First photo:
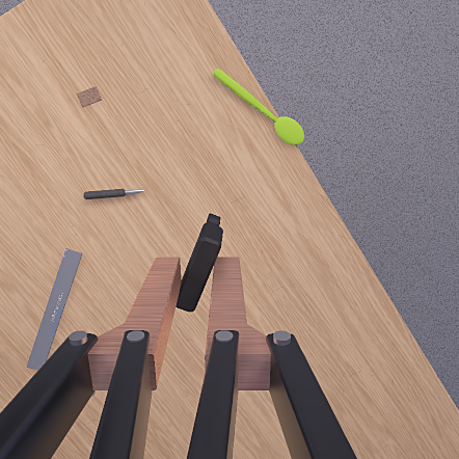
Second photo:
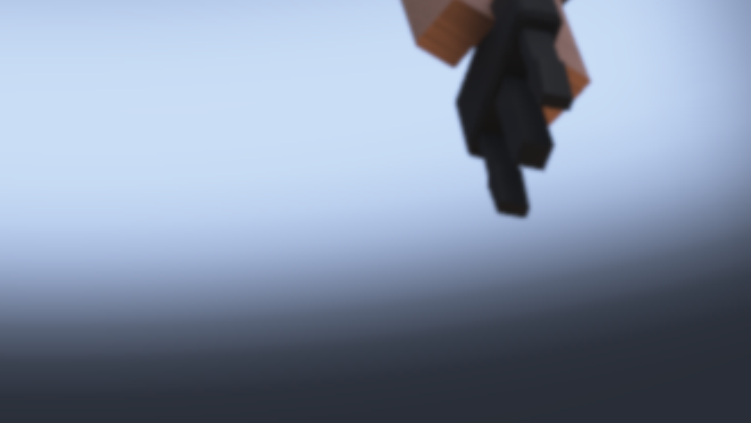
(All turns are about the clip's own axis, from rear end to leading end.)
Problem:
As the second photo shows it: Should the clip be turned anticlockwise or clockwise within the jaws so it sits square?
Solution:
Clockwise
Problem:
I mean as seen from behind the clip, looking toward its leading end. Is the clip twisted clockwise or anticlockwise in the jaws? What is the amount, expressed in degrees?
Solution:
Clockwise, 22 degrees
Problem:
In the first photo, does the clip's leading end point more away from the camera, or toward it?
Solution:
Away
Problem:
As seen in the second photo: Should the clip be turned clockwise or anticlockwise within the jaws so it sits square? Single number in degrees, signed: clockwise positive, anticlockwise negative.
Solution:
22
